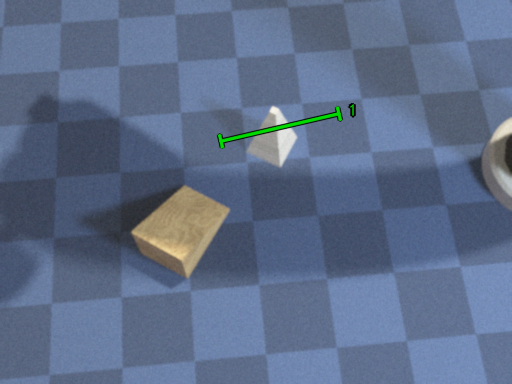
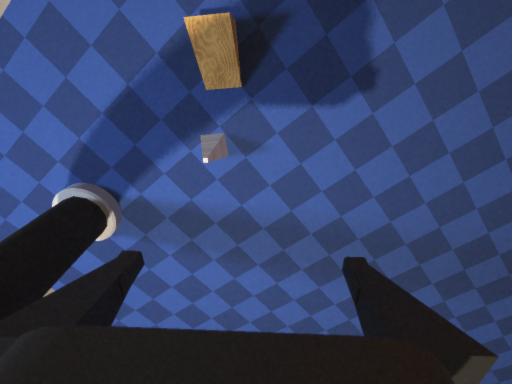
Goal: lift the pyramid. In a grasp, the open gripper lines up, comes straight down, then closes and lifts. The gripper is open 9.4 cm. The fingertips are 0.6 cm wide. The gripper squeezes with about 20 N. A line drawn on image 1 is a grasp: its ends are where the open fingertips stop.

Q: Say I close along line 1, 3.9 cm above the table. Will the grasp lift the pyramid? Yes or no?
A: No
